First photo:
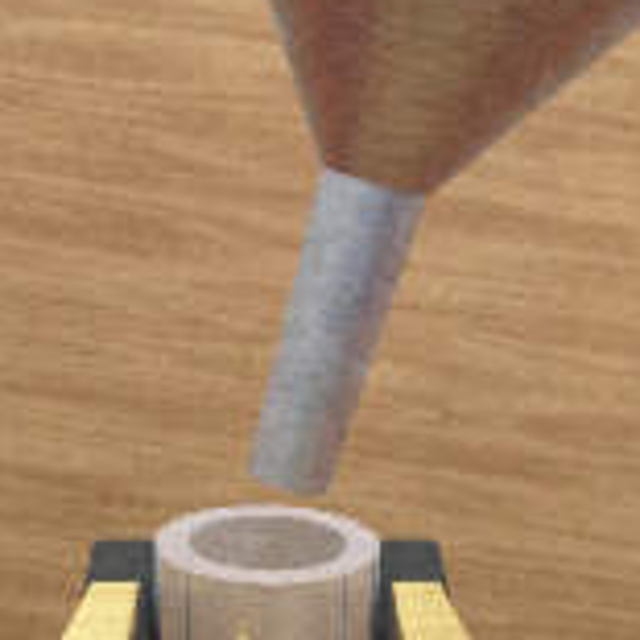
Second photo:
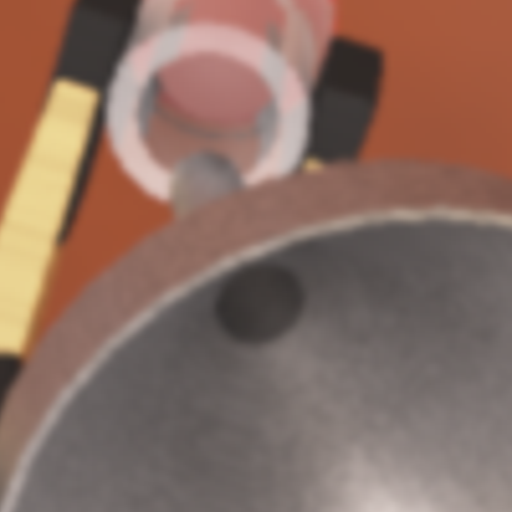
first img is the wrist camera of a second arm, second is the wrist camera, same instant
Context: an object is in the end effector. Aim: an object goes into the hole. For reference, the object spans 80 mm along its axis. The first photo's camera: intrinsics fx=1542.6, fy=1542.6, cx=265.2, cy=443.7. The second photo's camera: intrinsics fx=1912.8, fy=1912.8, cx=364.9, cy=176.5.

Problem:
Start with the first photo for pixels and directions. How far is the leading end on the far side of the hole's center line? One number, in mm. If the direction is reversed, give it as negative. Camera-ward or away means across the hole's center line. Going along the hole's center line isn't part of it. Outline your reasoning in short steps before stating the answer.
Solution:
The first photo: leading end at x=286, y=480, hole at x=267, y=541
The second photo: leading end at x=204, y=185, hole at x=207, y=119
Let g be the gap along the axis, d the offset away from the first photo's camera, and s the offset to the right in the first photo
s ≈ 1.8 mm
In the first photo it looks 6.4 mm out along the axis: 0.94 g + 0.34 d = 6.4
In the second photo it looks 7.8 mm out along the axis: 0.36 g - 0.93 d + 0.1 s = 7.8
Solving: g = 8.6 mm, d = -4.9 mm
So: -4.9
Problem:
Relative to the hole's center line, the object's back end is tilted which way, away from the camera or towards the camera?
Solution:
Away
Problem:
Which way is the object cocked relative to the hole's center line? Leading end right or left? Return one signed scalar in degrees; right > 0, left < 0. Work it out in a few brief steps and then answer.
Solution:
Leading end at x=286, y=480
30 mm back along its center line: x=369, y=199
If it were straight, that would be at x=294, y=190
The difference has a component of 76.0 px right
At about 10.1 px/mm, that's 76.0 / 10.1 = 7.5 mm
Its back end leans asin(7.5 / 30) = 14° that way, so its leading end points left
So: -14
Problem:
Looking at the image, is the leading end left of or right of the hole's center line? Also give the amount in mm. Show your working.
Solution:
Leading end at x=286, y=480, hole at x=267, y=541
Gap along the axis ≈ 8.6 mm
Pushed straight in, it lands at x=284, y=558
Its miss has a component of 17.1 px right
Scale that way ≈ 9.35 px/mm
Offset = 17.1 / 9.35 = 1.8 mm
So: 1.8 mm right
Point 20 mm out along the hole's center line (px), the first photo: x=272, y=362
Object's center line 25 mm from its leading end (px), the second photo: x=247, y=276
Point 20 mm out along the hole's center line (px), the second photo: x=193, y=182
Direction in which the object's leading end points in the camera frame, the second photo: [-0.26, -0.38, 0.89]
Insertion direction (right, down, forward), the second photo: [0.00, -0.38, 0.92]
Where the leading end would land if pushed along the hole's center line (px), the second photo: x=210, y=158
